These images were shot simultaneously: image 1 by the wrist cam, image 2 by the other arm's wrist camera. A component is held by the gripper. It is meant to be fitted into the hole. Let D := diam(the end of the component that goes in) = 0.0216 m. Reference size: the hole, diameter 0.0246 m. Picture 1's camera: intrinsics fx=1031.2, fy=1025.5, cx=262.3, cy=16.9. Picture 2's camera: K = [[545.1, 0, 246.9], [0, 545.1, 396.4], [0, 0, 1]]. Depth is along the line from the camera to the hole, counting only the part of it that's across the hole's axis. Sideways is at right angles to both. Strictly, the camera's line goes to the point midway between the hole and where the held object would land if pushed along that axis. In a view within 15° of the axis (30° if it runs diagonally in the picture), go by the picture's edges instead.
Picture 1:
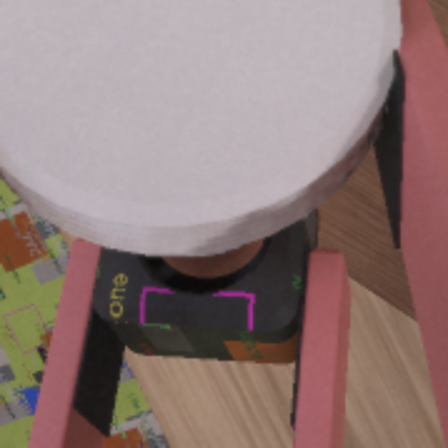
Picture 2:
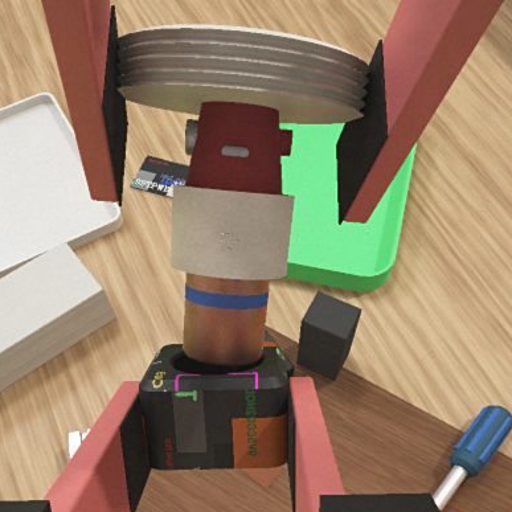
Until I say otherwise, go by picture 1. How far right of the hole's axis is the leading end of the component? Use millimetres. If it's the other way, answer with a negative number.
+1.4
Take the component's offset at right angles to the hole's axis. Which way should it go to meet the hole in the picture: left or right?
Left
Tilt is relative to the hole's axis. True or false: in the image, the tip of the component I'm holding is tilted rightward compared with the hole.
False
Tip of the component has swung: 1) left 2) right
1
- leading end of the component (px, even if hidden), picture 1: [209, 222]
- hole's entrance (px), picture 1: [202, 226]
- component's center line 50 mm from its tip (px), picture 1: [187, 87]
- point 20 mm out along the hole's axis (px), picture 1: [181, 181]
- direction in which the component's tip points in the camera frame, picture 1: [0.02, 0.55, 0.83]
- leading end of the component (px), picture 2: [222, 353]
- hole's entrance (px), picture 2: [217, 358]
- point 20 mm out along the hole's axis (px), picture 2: [213, 284]
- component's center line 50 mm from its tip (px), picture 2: [237, 152]
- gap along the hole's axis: 1.4 mm
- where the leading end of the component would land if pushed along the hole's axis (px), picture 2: [222, 358]
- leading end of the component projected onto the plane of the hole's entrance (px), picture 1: [210, 225]
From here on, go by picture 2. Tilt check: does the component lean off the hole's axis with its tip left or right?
left
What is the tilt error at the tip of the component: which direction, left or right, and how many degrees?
Left, 7°
